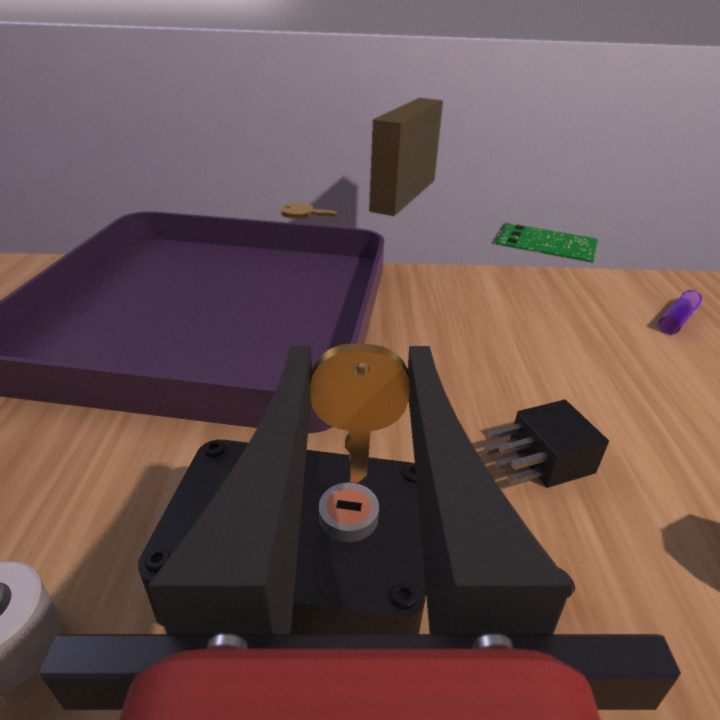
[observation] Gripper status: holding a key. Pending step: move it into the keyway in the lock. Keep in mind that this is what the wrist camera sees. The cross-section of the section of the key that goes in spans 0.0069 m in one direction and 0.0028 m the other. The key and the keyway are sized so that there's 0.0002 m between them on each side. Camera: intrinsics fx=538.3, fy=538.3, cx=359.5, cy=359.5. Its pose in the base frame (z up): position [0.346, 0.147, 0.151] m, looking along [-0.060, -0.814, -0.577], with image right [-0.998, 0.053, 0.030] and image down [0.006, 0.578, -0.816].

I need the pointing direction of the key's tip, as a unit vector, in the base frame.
[0.02, 0.03, -1.00]
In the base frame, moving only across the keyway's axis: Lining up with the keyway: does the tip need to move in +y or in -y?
+y
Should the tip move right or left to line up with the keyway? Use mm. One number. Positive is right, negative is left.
-1.3
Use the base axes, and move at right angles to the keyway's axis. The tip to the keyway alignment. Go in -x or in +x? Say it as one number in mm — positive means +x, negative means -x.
1.6
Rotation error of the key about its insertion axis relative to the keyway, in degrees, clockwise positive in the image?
-8
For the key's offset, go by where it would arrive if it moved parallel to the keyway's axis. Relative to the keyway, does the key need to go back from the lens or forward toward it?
Forward toward the lens, 4.4 mm.
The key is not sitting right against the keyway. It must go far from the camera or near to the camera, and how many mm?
Near to the camera, by 4.4 mm.
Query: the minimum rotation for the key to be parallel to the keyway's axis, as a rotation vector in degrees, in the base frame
[-2, 1, 0]
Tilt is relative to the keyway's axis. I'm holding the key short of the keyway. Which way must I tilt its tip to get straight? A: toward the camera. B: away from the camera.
B
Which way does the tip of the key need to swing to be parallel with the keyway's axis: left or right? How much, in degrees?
Right, 1 degree
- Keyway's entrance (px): (348, 505)
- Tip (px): (354, 478)
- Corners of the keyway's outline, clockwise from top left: (337, 499), (362, 503), (360, 511), (335, 508)
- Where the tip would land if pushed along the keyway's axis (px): (353, 493)
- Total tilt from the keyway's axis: 2 degrees
